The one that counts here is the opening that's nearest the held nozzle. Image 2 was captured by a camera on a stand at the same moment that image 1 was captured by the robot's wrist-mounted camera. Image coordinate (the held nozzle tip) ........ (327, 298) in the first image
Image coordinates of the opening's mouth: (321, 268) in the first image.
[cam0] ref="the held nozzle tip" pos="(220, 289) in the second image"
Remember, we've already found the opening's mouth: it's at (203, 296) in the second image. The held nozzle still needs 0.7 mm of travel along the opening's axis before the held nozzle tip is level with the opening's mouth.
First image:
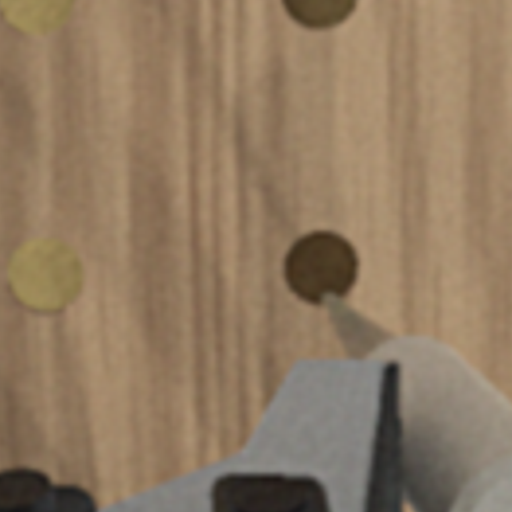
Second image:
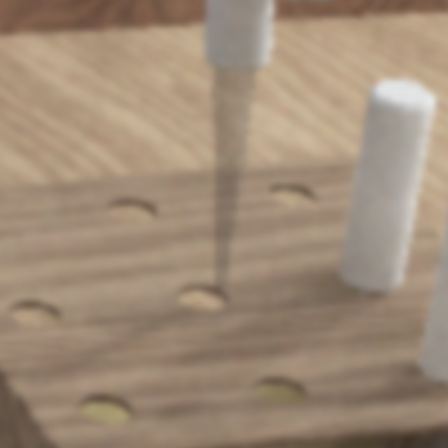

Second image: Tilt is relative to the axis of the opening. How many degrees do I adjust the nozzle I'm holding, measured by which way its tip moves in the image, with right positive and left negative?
-4°
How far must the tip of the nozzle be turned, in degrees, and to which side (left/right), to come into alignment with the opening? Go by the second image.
4 degrees, left
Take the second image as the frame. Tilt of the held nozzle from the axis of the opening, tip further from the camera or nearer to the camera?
Nearer
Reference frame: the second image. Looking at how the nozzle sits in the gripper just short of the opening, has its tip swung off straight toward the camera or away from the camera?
Its tip has swung 3° toward the camera.
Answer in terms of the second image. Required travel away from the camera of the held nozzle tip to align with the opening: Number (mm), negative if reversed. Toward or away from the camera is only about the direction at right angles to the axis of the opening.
-2
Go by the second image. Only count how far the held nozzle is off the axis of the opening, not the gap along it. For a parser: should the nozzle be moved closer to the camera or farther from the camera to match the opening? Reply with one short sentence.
It should be moved closer to the camera.
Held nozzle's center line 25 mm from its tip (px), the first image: (370, 349)
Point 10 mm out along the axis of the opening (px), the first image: (329, 290)
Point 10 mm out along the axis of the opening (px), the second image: (211, 245)
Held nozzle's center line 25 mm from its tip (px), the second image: (229, 154)
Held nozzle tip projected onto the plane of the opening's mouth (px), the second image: (219, 293)
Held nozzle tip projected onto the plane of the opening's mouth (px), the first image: (326, 297)
